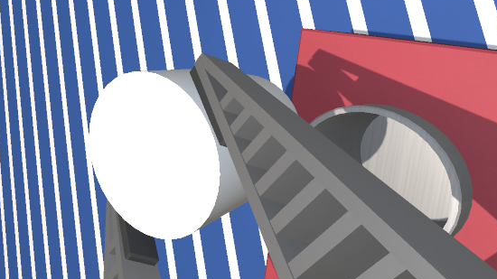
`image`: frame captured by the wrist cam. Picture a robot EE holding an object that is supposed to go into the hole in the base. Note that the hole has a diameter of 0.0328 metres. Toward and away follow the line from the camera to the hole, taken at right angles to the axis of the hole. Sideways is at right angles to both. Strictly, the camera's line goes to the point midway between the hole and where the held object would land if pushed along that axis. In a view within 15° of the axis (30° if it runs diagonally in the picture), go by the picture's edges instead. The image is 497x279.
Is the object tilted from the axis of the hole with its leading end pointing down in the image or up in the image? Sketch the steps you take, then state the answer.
Leading end at (249,124)
30 mm back along its center line: (176,144)
If it were straight, that would be at (173,134)
The difference has a component of 11.1 px down in the image
At about 4.71 px/mm, that's 11.1 / 4.71 = 2.4 mm
Its rear end leans asin(2.4 / 30) = 5° that way, so its leading end points up in the image
Final answer: Up

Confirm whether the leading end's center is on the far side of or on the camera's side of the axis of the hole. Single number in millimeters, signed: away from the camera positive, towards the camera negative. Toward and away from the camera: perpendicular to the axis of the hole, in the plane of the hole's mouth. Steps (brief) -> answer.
Leading end at (249,124), hole at (366,180)
Gap along the axis ≈ 16.7 mm
Pushed straight in, it lands at (282,120)
Its miss has a component of 57.1 px away from the camera
Scale that way ≈ 3.86 px/mm
Offset = 57.1 / 3.86 = 14.8 mm
Final answer: 14.8

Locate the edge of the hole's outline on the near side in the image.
(445,168)

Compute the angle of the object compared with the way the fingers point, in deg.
58

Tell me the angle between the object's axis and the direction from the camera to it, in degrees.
31

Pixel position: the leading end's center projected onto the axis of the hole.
(334,190)
